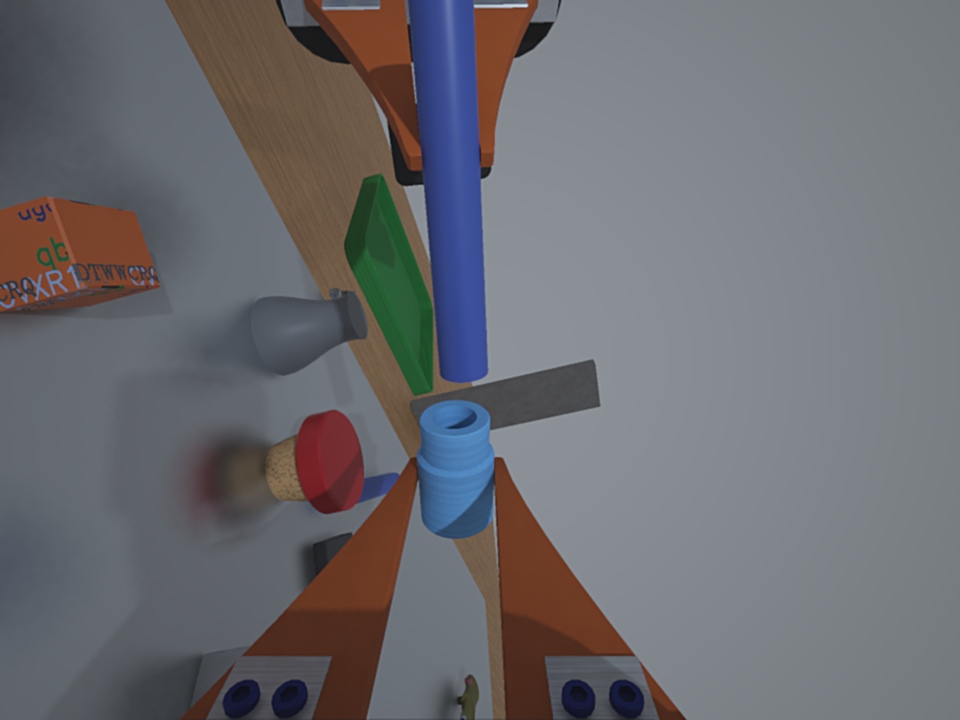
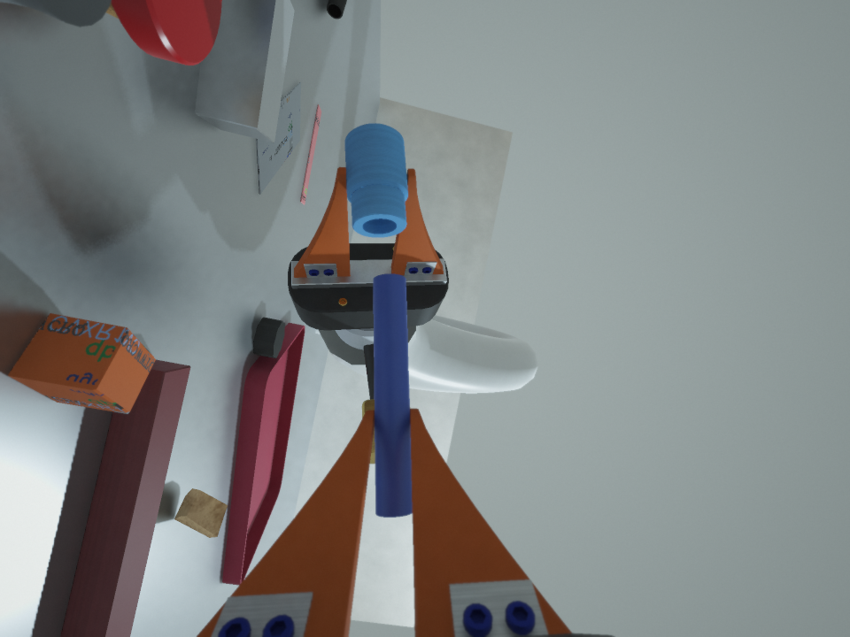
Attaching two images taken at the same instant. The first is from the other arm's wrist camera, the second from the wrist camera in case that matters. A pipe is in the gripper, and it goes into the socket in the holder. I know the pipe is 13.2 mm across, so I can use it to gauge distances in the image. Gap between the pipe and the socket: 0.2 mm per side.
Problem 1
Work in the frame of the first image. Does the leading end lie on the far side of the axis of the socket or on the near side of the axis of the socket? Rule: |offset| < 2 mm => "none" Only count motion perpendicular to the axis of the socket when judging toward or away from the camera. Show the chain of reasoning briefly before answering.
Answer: The first image: leading end at (464, 372), socket at (454, 416)
The second image: leading end at (389, 279), socket at (379, 226)
Let g be the gap along the axis, d the offset away from the first image's camera, and s the offset to the right in the first image
s ≈ 2.9 mm
In the first image it looks 12.0 mm out along the axis: 0.85 g + 0.52 d - 0.01 s = 12.0
In the second image it looks 20.9 mm out along the axis: 0.9 g - 0.44 d + 0.01 s = 20.9
Solving: g = 19.2 mm, d = -8.2 mm
Answer: near side

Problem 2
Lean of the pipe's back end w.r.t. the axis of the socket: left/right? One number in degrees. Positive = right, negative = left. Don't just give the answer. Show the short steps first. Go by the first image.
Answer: Leading end at (464, 372)
50 mm back along its center line: (451, 173)
If it were straight, that would be at (460, 173)
The difference has a component of 9.2 px left
At about 4.41 px/mm, that's 9.2 / 4.41 = 2.1 mm
Its back end leans asin(2.1 / 50) = 2° that way, so its leading end points right
Answer: -2

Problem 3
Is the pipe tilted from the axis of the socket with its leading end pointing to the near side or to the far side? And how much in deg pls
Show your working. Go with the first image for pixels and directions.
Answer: If it were straight, the pipe would be seen about 64° from end-on
It's seen about 65° from end-on
Its back end leans 65 - 64 = 1° to the far side, so its leading end points to the near side
Answer: near side, 1 degree
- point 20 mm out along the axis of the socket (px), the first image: (453, 356)
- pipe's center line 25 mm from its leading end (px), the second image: (390, 340)
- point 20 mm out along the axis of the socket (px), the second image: (382, 274)
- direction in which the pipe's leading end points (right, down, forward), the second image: [-0.04, -0.97, 0.25]
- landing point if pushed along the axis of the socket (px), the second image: (386, 235)
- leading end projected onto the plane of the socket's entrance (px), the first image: (465, 431)

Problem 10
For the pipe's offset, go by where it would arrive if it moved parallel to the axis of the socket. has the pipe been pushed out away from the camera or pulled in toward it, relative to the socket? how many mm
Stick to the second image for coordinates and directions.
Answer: pushed out away from the camera, 8.4 mm
